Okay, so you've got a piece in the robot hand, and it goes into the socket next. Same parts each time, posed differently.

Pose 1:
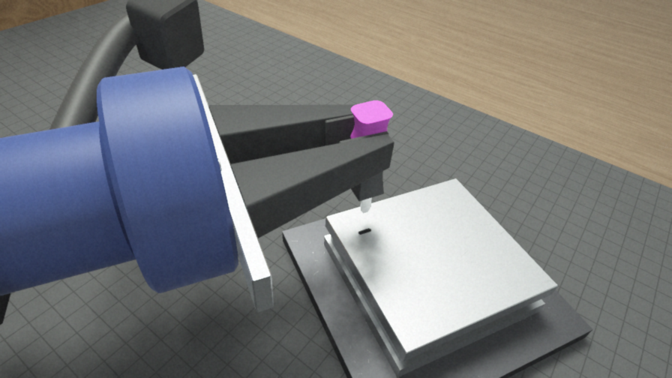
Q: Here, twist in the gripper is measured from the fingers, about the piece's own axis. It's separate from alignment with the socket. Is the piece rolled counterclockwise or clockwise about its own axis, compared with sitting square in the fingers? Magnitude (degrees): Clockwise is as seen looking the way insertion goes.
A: 0°
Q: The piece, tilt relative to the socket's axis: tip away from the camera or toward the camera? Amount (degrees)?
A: Away, 1°
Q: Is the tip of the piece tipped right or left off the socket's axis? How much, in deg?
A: Right, 4°
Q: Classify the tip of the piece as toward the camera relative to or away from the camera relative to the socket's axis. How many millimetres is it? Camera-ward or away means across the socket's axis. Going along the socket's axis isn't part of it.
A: Away, 7.3 mm
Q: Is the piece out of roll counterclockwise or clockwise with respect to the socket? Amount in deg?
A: Clockwise, 2°
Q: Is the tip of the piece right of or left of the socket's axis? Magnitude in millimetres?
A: Left, 1.2 mm
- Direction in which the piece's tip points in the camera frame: [0.01, 0.73, 0.69]
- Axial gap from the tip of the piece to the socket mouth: 6.7 mm

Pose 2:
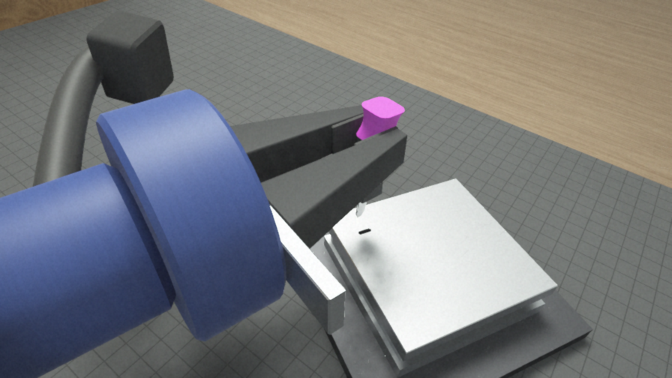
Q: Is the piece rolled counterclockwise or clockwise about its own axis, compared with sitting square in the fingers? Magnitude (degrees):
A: Counterclockwise, 6°
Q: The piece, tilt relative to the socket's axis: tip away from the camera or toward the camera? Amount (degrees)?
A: Toward, 5°
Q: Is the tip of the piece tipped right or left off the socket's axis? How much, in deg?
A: Left, 3°
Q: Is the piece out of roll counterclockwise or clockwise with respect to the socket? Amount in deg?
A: Counterclockwise, 17°
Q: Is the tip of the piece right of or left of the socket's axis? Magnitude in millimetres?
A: Left, 4.1 mm
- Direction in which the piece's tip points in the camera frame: [-0.13, 0.77, 0.63]
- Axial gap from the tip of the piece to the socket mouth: 10.8 mm
